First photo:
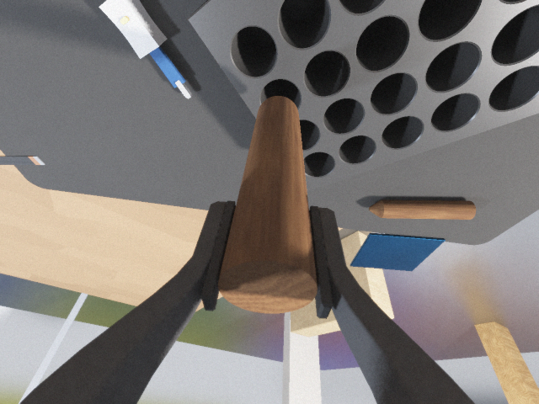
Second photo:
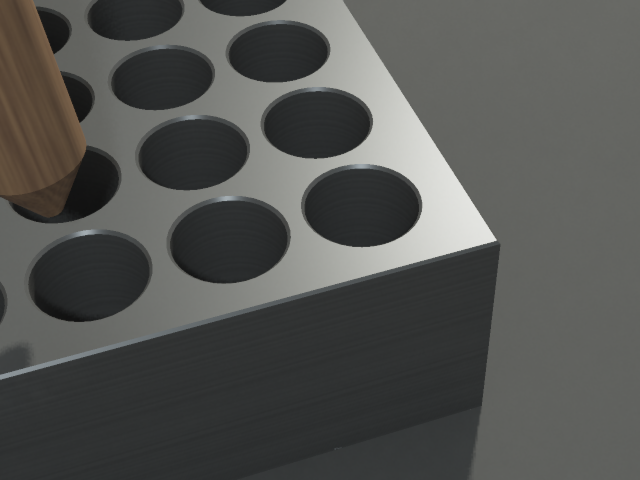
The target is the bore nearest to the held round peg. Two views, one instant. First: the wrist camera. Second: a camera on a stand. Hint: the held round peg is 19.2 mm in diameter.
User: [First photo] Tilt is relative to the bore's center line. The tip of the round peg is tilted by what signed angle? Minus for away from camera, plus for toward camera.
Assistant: -8.7°
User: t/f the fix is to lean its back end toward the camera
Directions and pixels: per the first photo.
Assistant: false
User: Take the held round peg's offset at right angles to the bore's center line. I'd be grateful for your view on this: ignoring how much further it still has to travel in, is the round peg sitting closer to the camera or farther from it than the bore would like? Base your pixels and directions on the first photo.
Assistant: closer
